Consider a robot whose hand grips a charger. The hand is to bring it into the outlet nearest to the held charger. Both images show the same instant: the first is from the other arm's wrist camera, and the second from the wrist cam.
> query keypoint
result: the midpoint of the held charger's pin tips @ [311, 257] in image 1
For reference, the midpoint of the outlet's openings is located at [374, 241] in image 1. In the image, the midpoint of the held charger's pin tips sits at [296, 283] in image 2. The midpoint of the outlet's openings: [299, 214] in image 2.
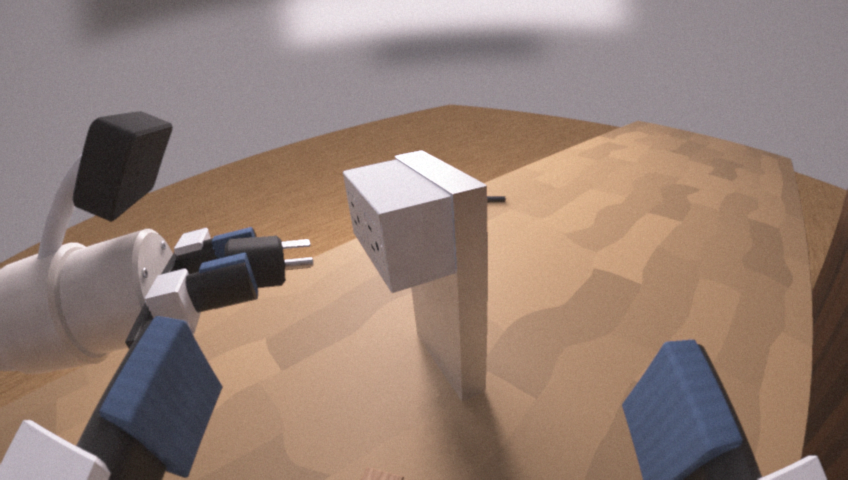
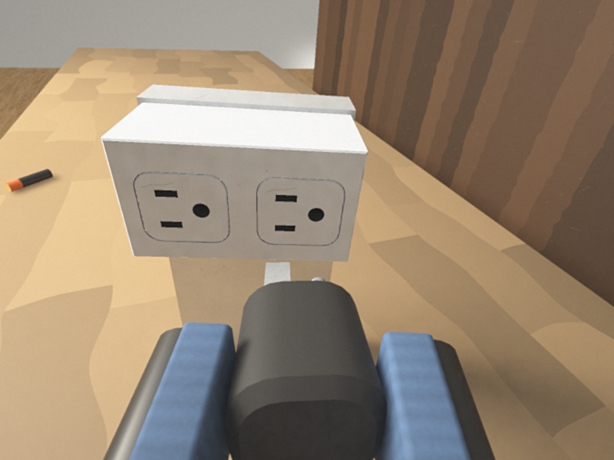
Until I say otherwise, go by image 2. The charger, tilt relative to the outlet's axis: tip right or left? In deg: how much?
left, 1°
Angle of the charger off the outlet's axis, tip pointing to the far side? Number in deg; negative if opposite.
11
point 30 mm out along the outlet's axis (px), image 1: [321, 256]
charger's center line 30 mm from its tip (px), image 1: [256, 262]
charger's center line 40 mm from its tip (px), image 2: [305, 410]
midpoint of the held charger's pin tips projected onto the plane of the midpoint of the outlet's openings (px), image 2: [294, 214]
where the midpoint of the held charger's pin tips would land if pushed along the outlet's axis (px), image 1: [373, 240]
